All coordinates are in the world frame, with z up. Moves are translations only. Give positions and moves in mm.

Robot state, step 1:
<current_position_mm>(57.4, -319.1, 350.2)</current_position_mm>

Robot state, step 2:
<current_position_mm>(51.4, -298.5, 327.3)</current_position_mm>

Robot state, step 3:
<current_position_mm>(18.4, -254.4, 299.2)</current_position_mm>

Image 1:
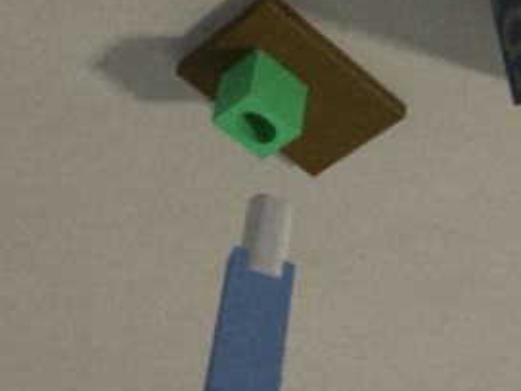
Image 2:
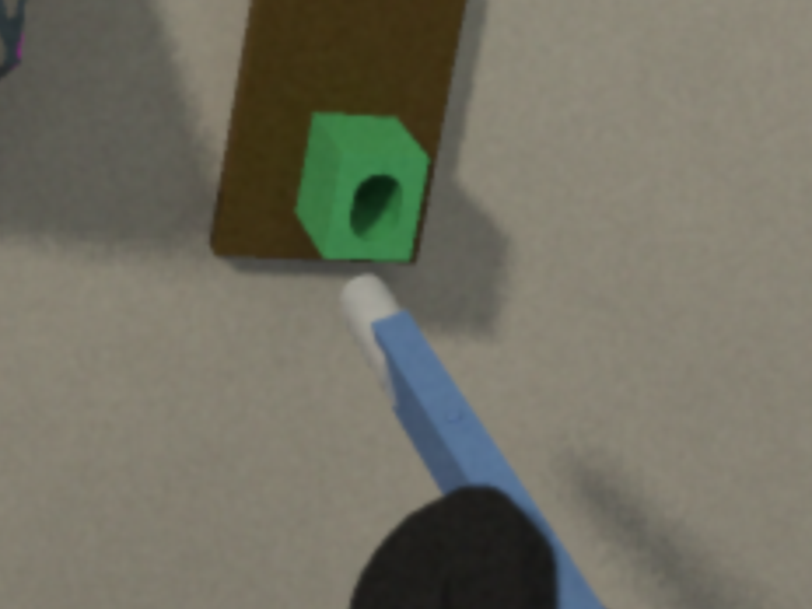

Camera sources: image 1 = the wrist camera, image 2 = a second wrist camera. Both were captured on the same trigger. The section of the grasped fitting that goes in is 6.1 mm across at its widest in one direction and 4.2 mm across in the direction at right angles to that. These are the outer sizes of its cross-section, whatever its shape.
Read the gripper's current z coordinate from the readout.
299.2
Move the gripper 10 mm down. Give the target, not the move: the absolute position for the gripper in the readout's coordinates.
(18.4, -254.4, 289.2)
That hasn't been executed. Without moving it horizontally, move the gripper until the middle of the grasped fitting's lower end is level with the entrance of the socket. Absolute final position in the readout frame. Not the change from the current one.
(18.4, -254.4, 278.2)
